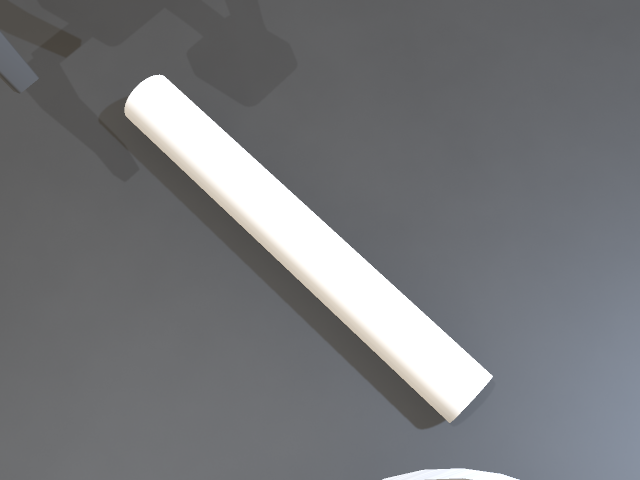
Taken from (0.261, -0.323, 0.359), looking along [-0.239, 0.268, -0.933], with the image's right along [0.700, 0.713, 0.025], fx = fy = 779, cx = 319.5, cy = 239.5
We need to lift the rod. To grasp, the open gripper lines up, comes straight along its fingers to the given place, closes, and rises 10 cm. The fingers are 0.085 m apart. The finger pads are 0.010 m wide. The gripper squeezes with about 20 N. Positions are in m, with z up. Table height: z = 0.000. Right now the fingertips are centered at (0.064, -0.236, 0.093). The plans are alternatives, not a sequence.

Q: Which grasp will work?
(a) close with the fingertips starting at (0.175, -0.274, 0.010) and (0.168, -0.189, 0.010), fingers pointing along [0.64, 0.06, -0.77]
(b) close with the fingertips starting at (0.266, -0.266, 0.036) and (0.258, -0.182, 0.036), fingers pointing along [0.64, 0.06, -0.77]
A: (a)

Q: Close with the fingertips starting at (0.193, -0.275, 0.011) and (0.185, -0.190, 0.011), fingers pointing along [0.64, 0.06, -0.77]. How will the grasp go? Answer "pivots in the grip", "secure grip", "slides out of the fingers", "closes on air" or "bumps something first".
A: secure grip

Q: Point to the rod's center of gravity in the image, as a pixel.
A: (297, 238)

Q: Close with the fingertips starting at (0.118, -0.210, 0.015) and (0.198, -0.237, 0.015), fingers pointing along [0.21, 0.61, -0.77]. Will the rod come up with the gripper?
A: No

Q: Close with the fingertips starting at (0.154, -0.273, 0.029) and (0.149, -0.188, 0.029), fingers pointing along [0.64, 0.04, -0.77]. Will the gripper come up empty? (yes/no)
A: yes

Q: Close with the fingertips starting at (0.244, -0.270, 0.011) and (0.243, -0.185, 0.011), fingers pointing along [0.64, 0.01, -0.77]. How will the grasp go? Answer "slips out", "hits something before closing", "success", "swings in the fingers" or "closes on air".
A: success

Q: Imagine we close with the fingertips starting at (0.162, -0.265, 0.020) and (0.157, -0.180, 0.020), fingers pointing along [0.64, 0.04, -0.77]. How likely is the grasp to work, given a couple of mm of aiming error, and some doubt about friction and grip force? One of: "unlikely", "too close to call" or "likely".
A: likely

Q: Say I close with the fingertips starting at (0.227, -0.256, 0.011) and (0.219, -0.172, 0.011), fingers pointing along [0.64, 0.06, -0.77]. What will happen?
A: It's held firmly, and lifts cleanly.

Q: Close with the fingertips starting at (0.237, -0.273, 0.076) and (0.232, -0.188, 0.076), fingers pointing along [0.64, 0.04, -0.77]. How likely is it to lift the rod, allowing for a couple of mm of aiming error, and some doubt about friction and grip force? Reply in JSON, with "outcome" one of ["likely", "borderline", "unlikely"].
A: {"outcome": "unlikely"}
